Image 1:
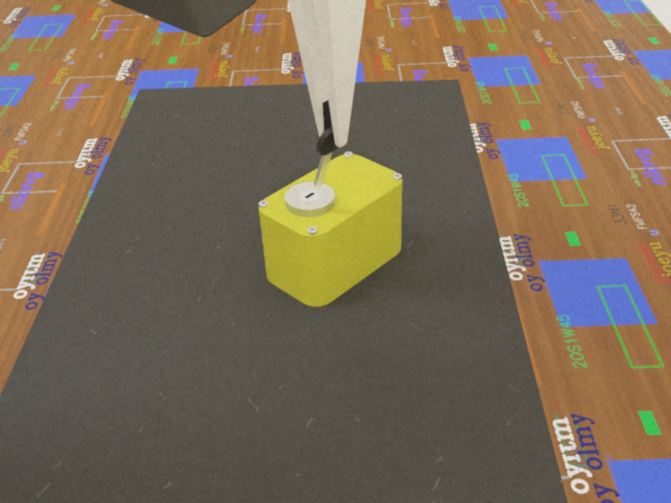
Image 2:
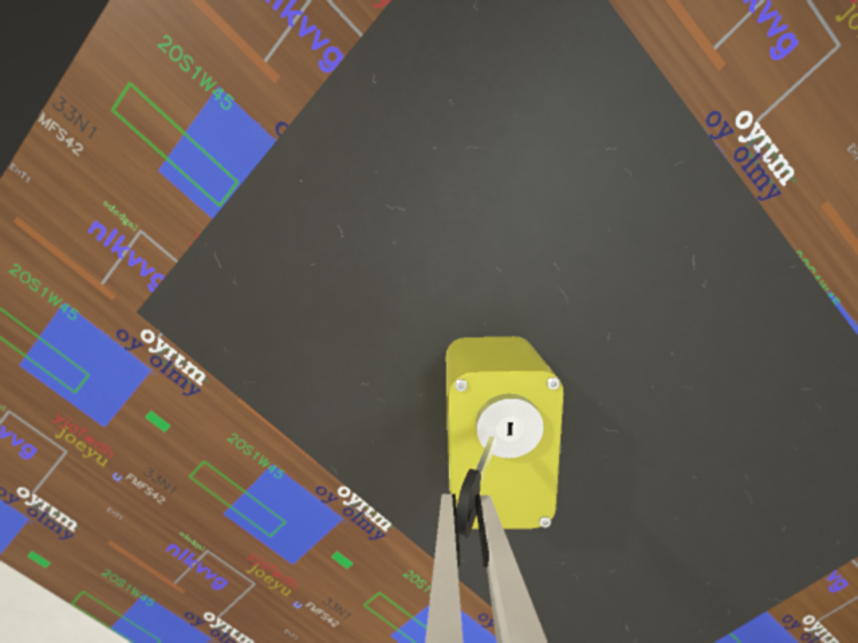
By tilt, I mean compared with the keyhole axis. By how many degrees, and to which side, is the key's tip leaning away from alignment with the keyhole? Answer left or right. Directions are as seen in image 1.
13 degrees, left
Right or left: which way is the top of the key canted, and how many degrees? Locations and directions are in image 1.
Right, 13 degrees
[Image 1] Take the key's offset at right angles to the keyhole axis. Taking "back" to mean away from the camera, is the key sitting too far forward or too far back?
too far forward
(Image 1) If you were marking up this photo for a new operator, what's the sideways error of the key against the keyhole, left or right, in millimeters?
Right, 5.0 mm
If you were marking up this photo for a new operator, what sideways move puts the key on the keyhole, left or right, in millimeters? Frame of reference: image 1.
Left, 5.0 mm
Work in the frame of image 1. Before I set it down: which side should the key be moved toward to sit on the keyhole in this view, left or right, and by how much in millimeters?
Left, 5.0 millimeters
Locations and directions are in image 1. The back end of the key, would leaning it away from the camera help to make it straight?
Yes
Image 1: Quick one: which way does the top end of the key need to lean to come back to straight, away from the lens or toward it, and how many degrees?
Away from the lens, 15°
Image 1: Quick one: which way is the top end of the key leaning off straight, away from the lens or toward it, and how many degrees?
Toward the lens, 15°
